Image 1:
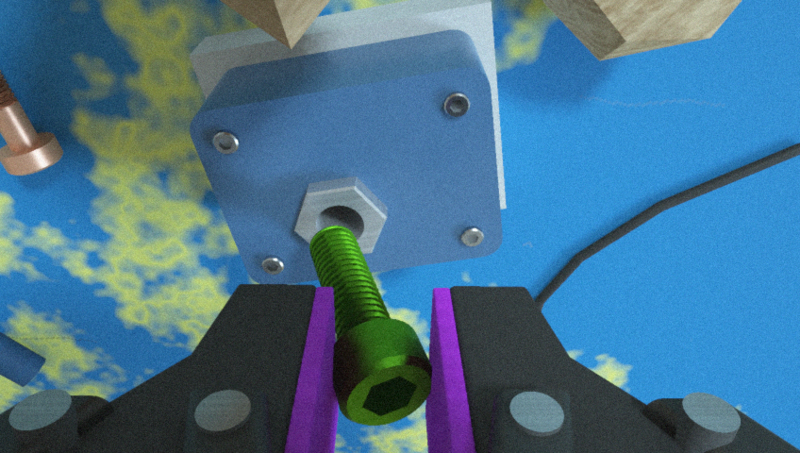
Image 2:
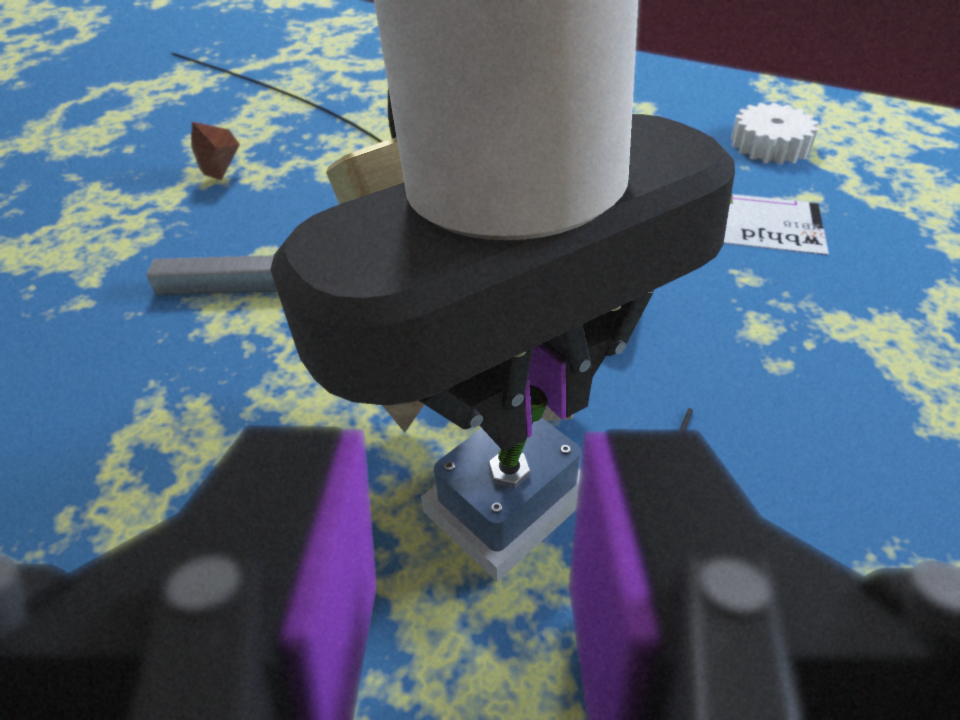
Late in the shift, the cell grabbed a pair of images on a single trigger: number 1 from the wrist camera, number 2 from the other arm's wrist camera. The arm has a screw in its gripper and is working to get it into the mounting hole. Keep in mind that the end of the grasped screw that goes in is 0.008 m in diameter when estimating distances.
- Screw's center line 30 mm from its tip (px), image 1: (385, 383)
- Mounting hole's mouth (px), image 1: (340, 225)

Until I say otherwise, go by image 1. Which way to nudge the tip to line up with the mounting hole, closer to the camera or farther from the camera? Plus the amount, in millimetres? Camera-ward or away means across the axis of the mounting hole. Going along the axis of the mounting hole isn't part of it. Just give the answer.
Closer, 0.5 mm
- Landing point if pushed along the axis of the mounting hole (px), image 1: (334, 227)
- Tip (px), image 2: (507, 459)
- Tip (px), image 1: (332, 244)
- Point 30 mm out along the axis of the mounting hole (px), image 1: (323, 358)
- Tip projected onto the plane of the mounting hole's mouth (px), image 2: (507, 467)

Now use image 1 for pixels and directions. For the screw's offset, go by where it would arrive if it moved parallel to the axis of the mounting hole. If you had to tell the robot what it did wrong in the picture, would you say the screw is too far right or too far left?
I'd say it's too far left.

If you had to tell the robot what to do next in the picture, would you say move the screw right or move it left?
I'd say move it right.

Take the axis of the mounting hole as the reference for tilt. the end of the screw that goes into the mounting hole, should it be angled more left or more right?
right
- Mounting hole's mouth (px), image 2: (509, 465)
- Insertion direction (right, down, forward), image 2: [0.01, 0.70, 0.71]
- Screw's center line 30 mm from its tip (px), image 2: (529, 398)
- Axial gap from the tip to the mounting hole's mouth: 4.8 mm
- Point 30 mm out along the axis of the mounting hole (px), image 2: (509, 414)

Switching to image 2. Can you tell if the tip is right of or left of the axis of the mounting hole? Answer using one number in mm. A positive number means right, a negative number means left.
-0.6

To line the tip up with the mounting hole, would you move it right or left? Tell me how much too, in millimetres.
Right, 0.6 mm
